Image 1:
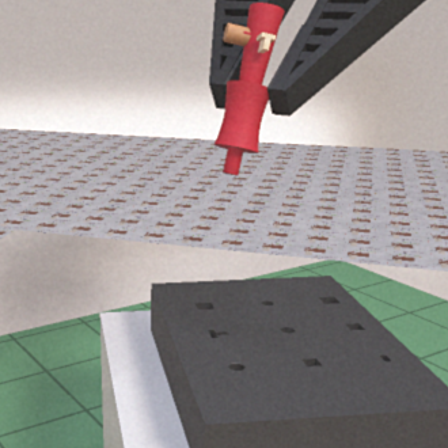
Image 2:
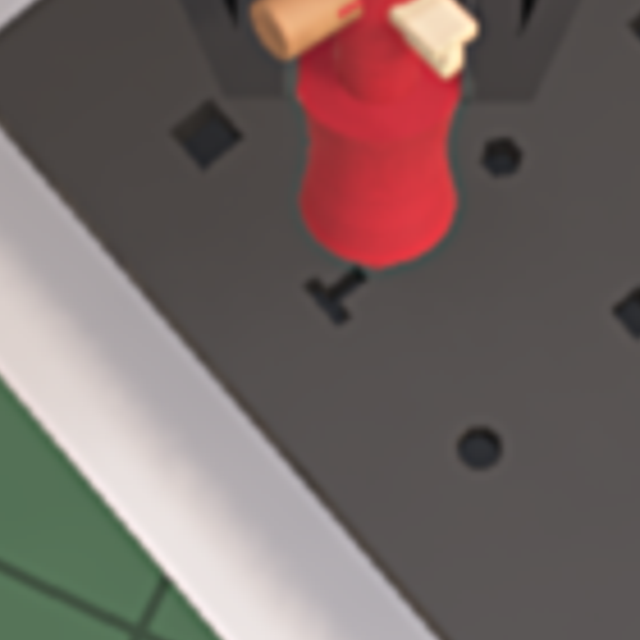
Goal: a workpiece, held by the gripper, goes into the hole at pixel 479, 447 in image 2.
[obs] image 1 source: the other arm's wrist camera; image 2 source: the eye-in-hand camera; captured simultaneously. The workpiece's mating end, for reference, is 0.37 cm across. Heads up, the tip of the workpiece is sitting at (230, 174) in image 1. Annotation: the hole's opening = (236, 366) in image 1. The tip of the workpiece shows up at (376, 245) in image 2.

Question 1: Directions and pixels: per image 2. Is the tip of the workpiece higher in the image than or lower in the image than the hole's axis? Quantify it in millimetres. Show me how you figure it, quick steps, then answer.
Leading end at (376, 245), hole at (479, 447)
Gap along the axis ≈ 44.4 mm
Pushed straight in, it lands at (385, 382)
Its miss has a component of 65.6 px toward the top of the picture
Scale that way ≈ 10.79 px/mm
Offset = 65.6 / 10.79 = 6.1 mm
=> higher, 6.1 mm
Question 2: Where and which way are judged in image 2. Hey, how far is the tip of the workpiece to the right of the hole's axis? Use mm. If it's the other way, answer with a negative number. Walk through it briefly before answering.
Leading end at (376, 245), hole at (479, 447)
Gap along the axis ≈ 44.4 mm
Pushed straight in, it lands at (385, 382)
Its miss has a component of 93.7 px to the left
Scale that way ≈ 10.97 px/mm
Offset = 93.7 / 10.97 = 8.5 mm
=> -8.5
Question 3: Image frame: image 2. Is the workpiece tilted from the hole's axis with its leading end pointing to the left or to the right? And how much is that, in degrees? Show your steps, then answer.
Leading end at (376, 245)
20 mm back along its center line: (378, 55)
If it were straight, that would be at (370, 149)
The difference has a component of 7.4 px to the right
At about 16.97 px/mm, that's 7.4 / 16.97 = 0.4 mm
Its top leans asin(0.4 / 20) = 1° that way, so its leading end points to the left
=> left, 1 degree
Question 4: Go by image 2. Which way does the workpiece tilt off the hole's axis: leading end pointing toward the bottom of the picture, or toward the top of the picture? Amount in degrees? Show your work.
Leading end at (376, 245)
20 mm back along its center line: (378, 55)
If it were straight, that would be at (370, 149)
The difference has a component of 100.2 px toward the top of the picture
At about 16.34 px/mm, that's 100.2 / 16.34 = 6.1 mm
Its top leans asin(6.1 / 20) = 18° that way, so its leading end points toward the bottom of the picture
=> down, 18 degrees
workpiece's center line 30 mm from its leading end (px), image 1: (262, 29)
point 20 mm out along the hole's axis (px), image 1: (243, 291)
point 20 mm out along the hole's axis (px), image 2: (487, 403)
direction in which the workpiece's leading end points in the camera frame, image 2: [-0.02, 0.42, 0.91]
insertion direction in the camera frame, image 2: [0.00, 0.13, 0.99]
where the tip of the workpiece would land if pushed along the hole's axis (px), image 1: (217, 349)
